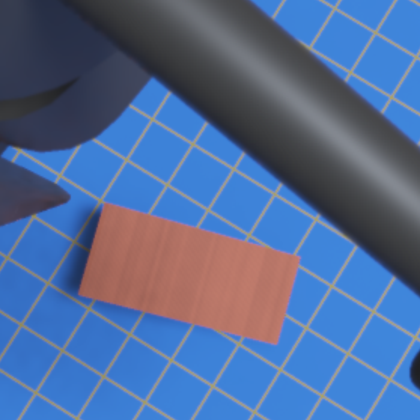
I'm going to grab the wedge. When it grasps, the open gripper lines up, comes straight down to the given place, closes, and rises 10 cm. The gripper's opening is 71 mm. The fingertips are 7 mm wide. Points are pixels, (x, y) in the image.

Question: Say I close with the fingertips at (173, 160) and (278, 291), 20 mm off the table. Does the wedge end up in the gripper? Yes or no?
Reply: No
